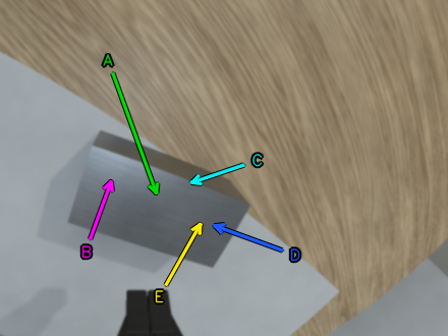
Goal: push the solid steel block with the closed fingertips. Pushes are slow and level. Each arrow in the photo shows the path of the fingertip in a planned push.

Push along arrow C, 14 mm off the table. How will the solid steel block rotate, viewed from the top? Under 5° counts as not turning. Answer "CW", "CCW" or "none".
CW
